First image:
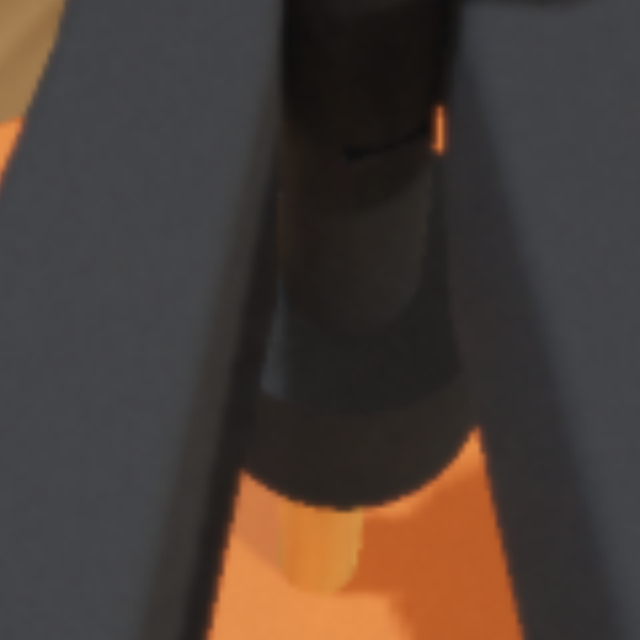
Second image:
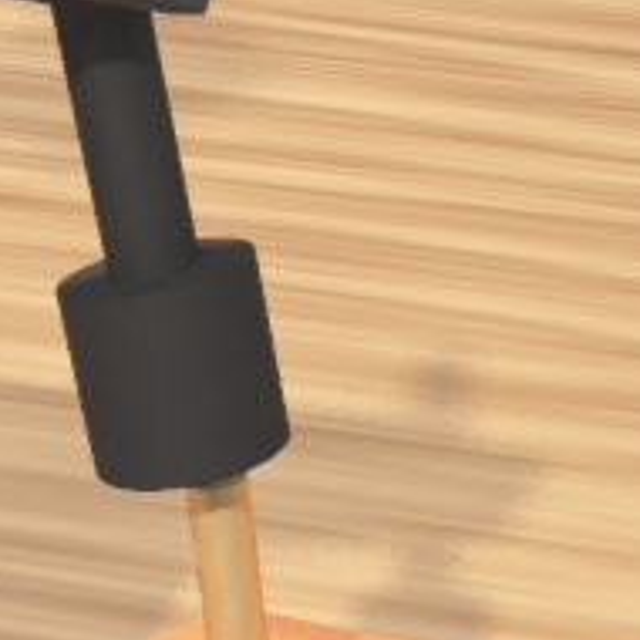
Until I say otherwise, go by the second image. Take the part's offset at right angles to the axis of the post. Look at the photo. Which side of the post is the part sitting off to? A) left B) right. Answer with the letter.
A
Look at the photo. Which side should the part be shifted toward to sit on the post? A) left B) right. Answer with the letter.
B
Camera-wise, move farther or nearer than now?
Farther
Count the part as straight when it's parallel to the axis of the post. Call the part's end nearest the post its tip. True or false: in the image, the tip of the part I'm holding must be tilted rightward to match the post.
False
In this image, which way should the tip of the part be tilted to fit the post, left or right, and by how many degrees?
Left, 4 degrees
